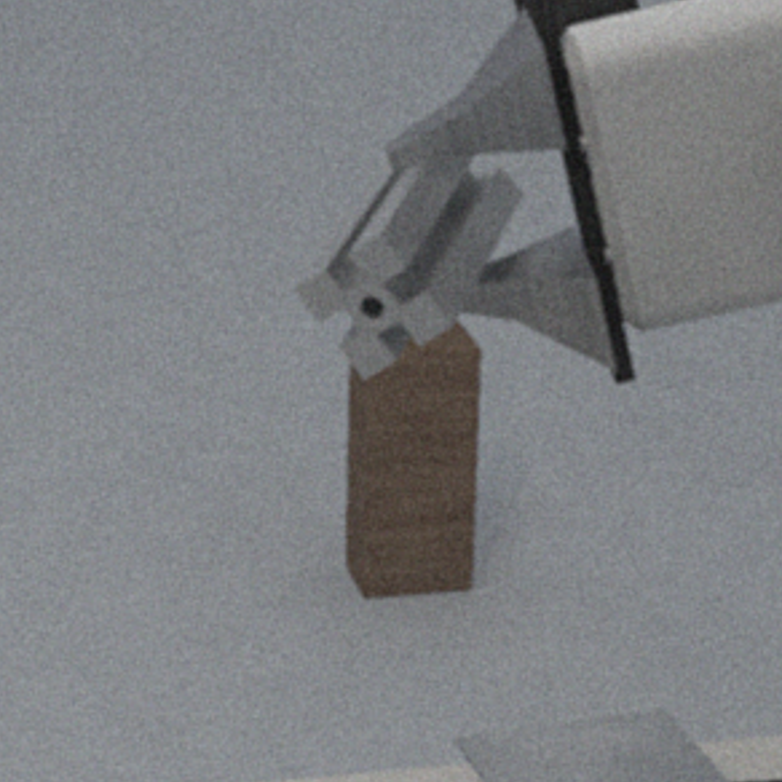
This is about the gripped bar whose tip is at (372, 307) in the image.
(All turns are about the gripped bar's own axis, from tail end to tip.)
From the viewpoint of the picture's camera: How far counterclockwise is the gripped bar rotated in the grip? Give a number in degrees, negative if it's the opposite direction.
27
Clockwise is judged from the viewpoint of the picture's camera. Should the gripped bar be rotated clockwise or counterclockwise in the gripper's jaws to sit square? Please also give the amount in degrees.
27° clockwise
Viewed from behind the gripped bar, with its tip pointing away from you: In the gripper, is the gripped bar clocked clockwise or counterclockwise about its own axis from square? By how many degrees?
27° clockwise
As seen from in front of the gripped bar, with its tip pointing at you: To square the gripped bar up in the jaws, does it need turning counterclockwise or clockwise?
Clockwise
